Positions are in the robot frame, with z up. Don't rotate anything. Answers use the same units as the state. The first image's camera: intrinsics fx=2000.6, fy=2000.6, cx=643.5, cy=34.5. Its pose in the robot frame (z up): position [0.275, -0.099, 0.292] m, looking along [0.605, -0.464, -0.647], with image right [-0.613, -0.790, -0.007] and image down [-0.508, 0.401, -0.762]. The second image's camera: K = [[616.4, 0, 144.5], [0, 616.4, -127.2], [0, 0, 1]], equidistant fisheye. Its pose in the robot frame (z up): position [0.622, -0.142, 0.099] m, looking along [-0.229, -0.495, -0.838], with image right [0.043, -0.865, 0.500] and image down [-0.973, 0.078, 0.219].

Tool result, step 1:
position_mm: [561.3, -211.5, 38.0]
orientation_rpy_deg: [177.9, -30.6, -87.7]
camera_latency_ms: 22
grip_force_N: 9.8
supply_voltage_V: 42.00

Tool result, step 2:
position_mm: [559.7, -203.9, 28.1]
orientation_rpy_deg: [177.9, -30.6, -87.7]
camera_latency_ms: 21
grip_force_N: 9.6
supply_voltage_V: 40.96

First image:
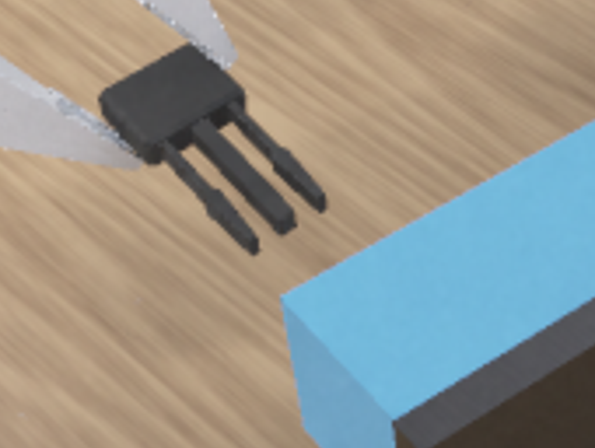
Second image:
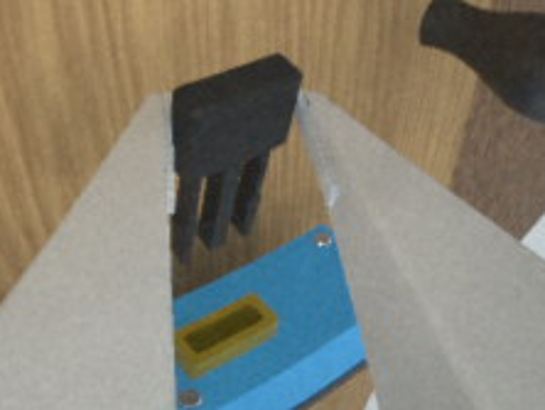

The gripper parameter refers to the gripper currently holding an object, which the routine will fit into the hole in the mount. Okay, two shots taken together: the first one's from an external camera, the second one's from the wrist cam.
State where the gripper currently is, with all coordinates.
[559.7, -203.9, 28.1]

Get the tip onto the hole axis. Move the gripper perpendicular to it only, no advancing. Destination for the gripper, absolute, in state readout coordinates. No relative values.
[559.7, -205.4, 35.6]

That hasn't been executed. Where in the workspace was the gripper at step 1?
[561.3, -211.5, 38.0]

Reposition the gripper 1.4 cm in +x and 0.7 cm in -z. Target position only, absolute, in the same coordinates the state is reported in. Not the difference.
[573.7, -203.9, 21.1]
